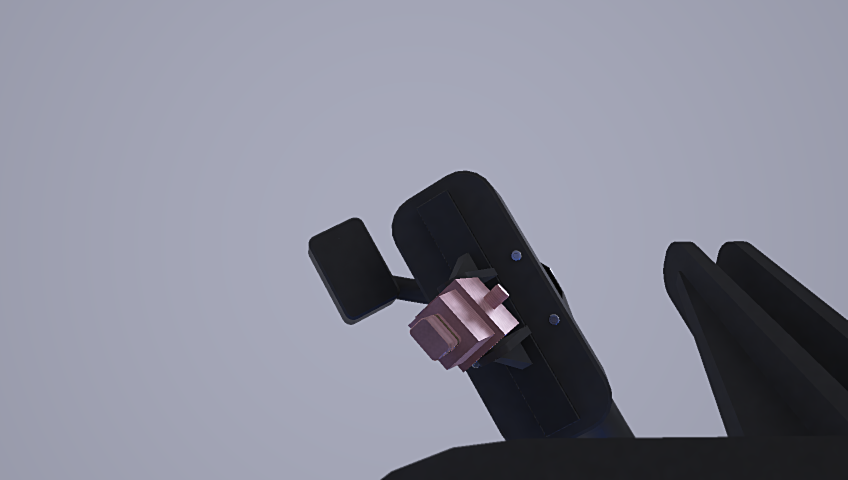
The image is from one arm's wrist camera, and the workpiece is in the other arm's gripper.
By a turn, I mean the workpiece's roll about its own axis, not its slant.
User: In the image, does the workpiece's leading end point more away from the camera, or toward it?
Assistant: Toward
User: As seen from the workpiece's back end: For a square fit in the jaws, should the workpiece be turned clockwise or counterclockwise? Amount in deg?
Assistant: 13° counterclockwise
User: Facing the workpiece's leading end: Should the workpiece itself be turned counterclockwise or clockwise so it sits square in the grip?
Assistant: Clockwise
